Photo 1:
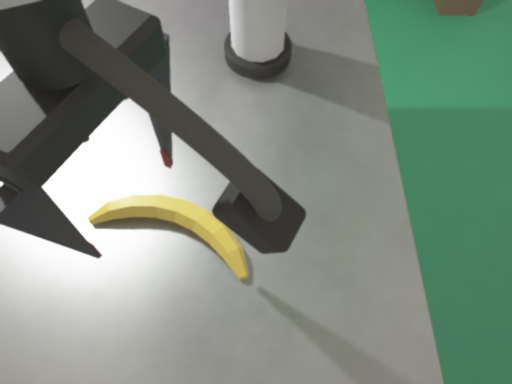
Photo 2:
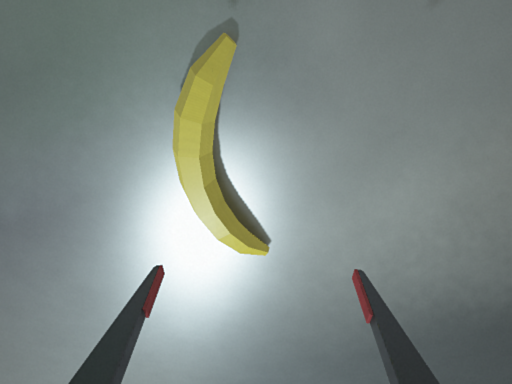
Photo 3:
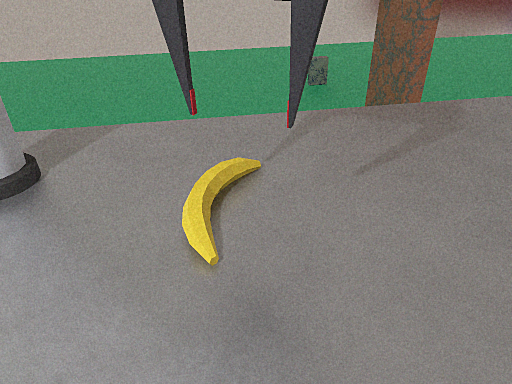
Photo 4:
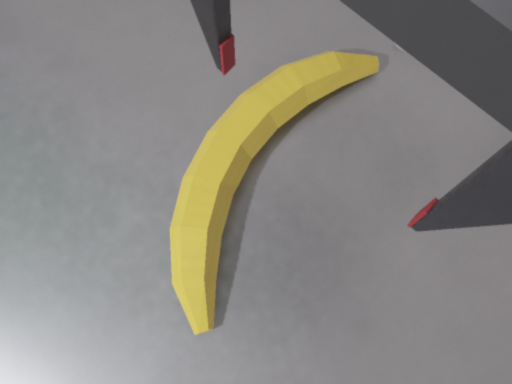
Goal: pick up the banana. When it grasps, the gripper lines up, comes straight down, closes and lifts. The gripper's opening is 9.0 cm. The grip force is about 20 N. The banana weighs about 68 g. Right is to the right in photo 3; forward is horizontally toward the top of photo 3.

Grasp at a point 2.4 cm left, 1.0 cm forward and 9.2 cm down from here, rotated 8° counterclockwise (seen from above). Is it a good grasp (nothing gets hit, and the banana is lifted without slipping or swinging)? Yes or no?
Yes
